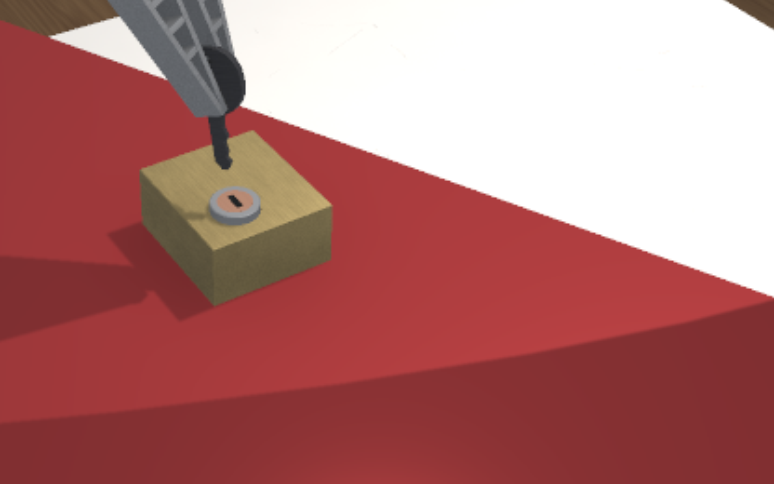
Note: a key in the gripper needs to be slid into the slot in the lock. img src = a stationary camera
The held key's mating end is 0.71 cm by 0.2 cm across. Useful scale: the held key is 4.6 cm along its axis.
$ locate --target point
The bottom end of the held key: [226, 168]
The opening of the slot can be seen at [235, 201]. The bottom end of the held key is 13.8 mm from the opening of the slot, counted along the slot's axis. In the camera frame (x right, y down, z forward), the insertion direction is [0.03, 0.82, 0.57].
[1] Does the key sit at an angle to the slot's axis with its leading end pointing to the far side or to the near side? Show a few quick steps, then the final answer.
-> If it were straight, the key would be seen about 54° from end-on
It's seen about 68° from end-on
Its upper end leans 68 - 54 = 14° to the far side, so its leading end points to the near side
Answer: near side
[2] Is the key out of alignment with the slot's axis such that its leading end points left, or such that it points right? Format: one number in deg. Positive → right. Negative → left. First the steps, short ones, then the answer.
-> Leading end at [226, 168]
30 mm back along its center line: [213, 89]
If it were straight, that would be at [225, 98]
The difference has a component of 11.7 px left
At about 2.89 px/mm, that's 11.7 / 2.89 = 4.0 mm
Its upper end leans asin(4.0 / 30) = 8° that way, so its leading end points right
Answer: +8
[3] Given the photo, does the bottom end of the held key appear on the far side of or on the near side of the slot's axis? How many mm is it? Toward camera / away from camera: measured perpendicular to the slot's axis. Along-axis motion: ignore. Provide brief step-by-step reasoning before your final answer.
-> Leading end at [226, 168], slot at [235, 201]
Gap along the axis ≈ 13.8 mm
Pushed straight in, it lands at [226, 199]
Its miss has a component of 1.9 px to the far side
Scale that way ≈ 1.7 px/mm
Offset = 1.9 / 1.7 = 1.1 mm
Answer: far side, 1.1 mm
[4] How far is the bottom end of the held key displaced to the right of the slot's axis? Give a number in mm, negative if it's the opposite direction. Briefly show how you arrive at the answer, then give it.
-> Leading end at [226, 168], slot at [235, 201]
Gap along the axis ≈ 13.8 mm
Pushed straight in, it lands at [226, 199]
Its miss has a component of 8.2 px left
Scale that way ≈ 2.78 px/mm
Offset = 8.2 / 2.78 = 2.9 mm
Answer: -2.9
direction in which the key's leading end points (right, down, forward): [0.16, 0.92, 0.35]
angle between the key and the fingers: 14 deg
